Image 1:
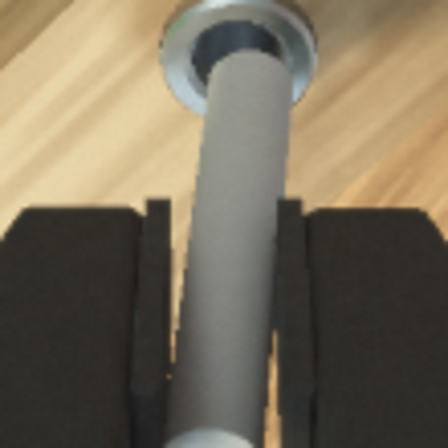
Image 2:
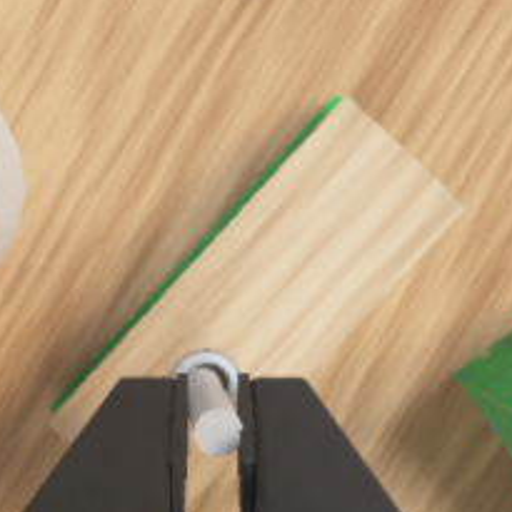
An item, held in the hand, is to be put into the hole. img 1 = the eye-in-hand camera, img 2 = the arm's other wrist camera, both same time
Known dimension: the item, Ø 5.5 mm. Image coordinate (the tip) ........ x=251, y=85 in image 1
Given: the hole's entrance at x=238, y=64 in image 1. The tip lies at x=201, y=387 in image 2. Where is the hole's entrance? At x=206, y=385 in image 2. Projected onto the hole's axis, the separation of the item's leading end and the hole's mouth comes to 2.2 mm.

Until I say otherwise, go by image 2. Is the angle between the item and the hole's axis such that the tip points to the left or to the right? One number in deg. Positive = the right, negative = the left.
-4
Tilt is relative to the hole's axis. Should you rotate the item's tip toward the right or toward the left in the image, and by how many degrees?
Toward the right, 4°
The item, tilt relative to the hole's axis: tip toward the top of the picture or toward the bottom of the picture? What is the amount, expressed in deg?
0°
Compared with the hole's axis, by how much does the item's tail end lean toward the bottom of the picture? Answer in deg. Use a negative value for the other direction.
0
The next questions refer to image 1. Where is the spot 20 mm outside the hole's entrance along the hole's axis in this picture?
x=238, y=262
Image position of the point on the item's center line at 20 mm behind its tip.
x=229, y=288
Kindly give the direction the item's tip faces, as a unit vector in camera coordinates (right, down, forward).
[0.06, -0.59, 0.80]
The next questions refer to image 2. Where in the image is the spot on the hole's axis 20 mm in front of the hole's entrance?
x=205, y=409
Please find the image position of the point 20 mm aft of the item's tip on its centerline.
x=210, y=411
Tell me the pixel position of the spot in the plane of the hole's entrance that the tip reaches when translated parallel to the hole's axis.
x=201, y=384
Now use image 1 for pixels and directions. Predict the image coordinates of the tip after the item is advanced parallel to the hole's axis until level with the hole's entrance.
x=250, y=65
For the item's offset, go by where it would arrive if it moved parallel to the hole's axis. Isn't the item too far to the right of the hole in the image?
Yes
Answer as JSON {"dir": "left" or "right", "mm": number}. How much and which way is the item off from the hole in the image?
{"dir": "right", "mm": 1}
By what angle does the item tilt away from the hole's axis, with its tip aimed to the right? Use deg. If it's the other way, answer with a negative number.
+4
